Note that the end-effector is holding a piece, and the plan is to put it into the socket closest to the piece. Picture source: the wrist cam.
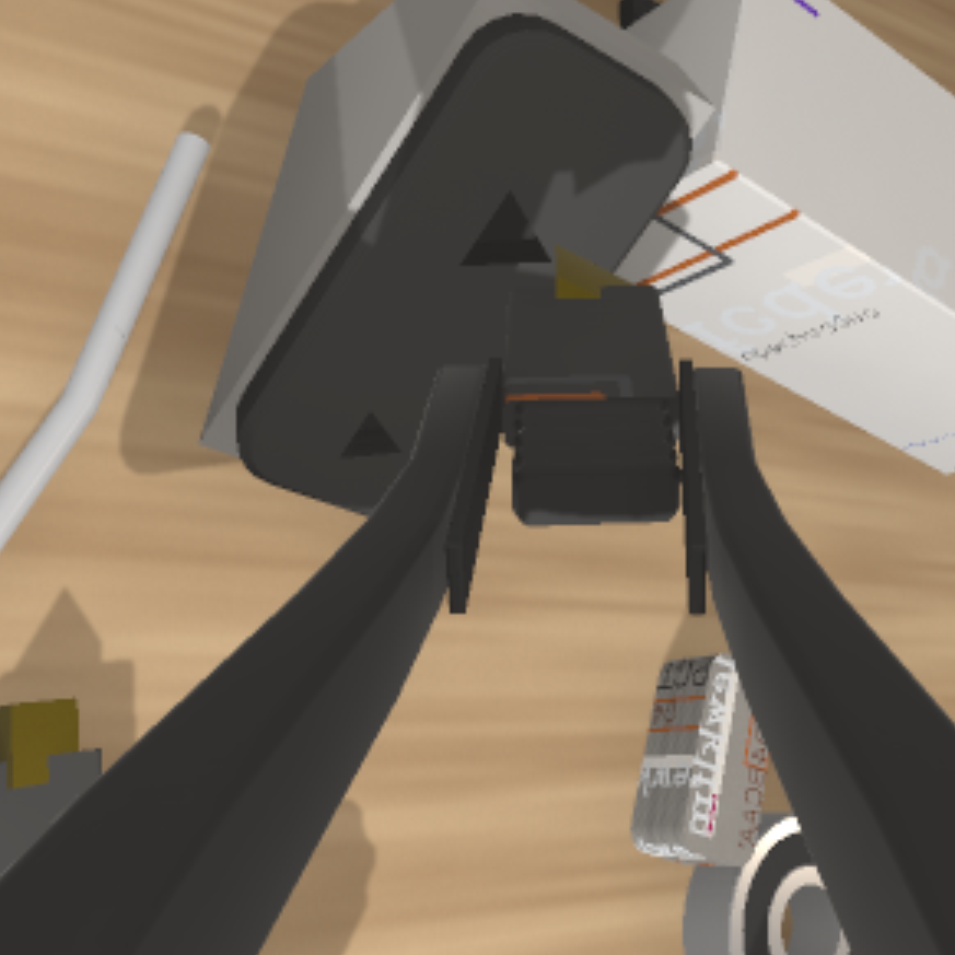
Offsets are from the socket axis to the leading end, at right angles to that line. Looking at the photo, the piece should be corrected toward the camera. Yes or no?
No
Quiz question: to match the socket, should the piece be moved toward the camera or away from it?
Away from it
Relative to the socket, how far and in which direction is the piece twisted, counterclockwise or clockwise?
It's twisted 34° counterclockwise.
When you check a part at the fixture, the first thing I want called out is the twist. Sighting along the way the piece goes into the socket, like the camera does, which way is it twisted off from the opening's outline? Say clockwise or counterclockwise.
counterclockwise
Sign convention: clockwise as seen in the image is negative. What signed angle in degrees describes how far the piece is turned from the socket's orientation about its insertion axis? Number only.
34
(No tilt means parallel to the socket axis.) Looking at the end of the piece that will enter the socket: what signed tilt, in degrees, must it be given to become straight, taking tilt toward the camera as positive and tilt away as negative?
12°
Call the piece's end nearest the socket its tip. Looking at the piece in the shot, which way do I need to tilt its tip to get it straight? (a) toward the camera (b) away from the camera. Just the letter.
a
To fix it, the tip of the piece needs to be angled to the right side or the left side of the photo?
It needs to be angled to the left side.
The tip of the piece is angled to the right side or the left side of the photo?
It is angled to the right side.
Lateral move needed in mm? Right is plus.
-5.7 mm
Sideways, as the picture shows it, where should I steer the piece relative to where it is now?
Further left
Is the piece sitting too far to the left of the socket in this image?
No
